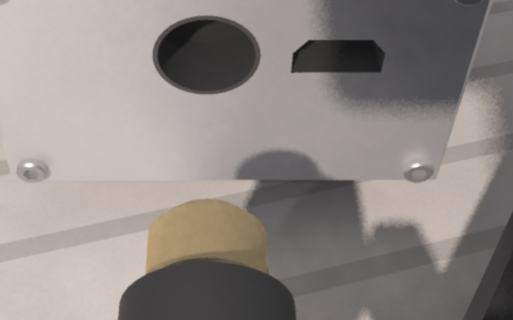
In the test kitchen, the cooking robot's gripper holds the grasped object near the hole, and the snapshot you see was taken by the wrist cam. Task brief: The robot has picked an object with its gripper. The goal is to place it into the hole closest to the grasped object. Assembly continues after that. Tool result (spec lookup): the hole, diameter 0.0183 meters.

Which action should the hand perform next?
It's lined up and straight, so push it straight in.
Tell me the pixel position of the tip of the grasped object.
[207, 223]
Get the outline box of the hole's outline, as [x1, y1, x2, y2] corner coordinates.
[157, 19, 255, 90]
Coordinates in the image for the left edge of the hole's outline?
[157, 56]
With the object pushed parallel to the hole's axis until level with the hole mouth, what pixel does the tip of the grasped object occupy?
[207, 56]
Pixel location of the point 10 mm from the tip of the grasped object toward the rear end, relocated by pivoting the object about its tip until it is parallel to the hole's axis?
[207, 283]
